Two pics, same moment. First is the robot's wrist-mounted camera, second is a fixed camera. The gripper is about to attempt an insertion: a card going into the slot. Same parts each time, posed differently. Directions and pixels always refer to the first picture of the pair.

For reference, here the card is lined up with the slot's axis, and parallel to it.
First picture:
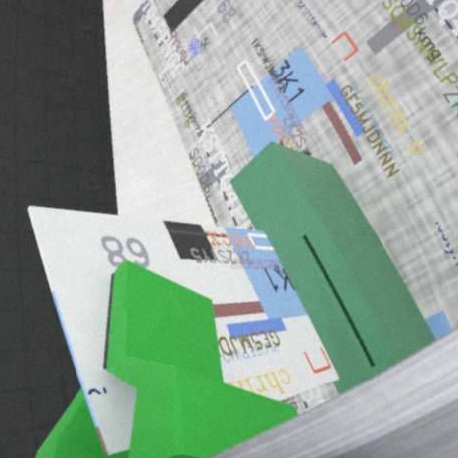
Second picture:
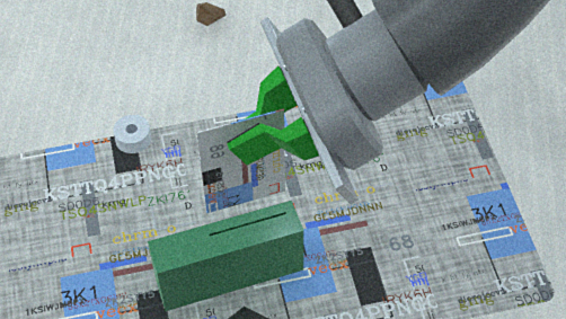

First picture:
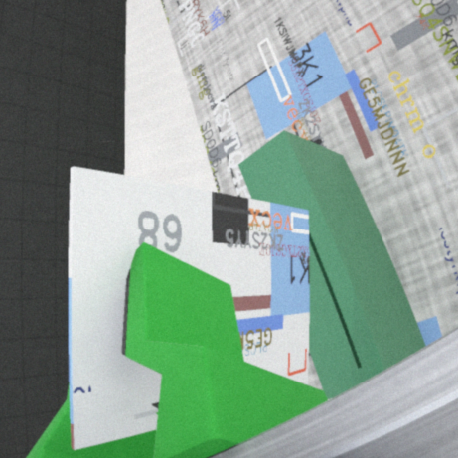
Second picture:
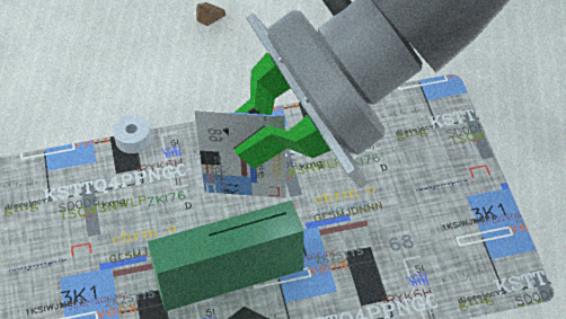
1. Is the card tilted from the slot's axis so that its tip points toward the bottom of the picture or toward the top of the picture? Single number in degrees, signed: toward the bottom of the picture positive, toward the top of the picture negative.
0
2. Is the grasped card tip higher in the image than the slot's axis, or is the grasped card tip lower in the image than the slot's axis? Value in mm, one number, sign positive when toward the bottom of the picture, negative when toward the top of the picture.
-1
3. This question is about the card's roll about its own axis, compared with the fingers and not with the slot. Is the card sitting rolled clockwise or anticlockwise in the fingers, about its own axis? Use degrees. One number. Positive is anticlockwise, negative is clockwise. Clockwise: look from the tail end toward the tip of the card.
-32
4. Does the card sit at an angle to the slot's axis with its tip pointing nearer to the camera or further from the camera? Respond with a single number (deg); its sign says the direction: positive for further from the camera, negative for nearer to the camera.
0
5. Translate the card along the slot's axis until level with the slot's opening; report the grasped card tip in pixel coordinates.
[346, 293]

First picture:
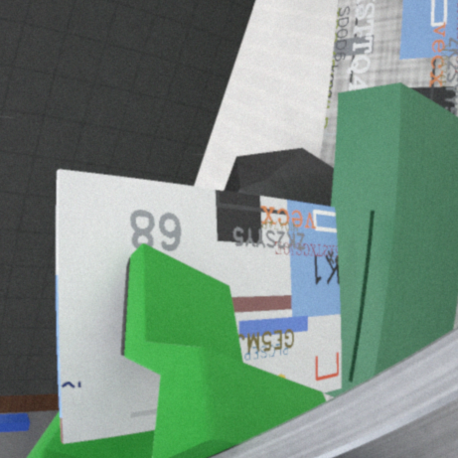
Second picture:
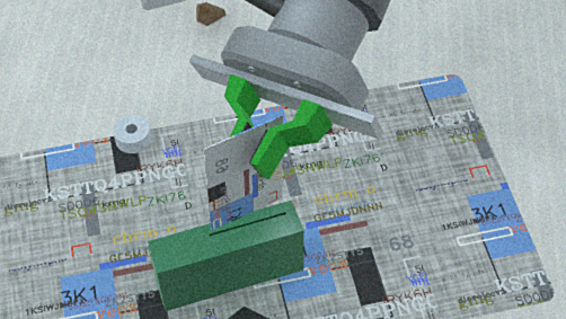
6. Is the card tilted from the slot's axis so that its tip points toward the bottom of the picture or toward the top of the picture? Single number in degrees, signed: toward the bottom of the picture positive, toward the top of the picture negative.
-2
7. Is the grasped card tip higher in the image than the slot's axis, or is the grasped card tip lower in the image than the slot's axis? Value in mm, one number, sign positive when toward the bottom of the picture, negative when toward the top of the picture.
0
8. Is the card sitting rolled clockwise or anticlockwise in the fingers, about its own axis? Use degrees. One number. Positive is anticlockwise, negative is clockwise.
-29
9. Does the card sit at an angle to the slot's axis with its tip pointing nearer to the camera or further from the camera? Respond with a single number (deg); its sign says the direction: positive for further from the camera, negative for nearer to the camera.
1
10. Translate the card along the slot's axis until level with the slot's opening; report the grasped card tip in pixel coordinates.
[362, 297]

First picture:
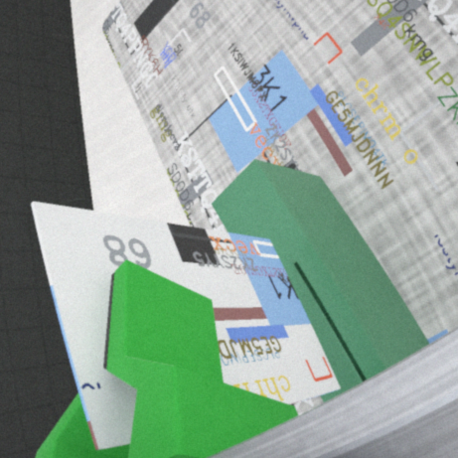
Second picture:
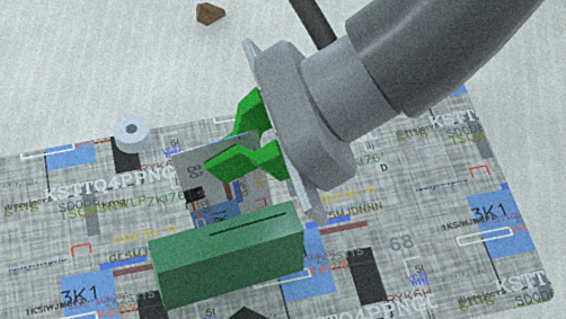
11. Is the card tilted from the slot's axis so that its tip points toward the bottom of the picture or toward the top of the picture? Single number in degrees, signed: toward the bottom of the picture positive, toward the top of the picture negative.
5
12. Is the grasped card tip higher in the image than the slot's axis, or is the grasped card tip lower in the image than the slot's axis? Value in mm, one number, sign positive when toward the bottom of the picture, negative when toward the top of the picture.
-9
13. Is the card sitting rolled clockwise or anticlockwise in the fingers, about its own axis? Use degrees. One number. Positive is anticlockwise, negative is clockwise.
0
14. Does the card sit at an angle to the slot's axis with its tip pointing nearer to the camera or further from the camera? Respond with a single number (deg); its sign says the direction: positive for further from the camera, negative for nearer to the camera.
-2
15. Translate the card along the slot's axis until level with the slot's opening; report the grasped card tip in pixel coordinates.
[322, 307]

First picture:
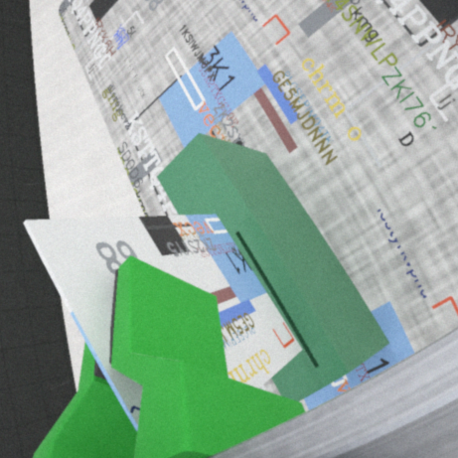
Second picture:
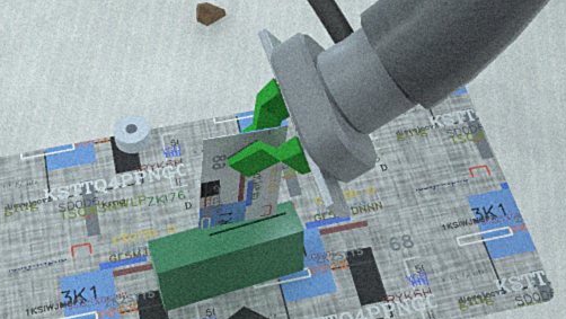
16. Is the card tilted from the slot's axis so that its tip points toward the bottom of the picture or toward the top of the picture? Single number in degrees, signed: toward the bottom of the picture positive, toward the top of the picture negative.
-5
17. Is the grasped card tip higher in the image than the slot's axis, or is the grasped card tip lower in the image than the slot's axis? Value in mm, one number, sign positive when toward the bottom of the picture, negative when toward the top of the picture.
-6
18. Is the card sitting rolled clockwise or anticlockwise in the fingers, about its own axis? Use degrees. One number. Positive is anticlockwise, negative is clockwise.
-1
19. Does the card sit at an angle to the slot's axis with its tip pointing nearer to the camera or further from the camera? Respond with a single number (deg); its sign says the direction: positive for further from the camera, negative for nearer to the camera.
7
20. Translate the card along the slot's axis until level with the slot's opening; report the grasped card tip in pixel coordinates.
[266, 280]
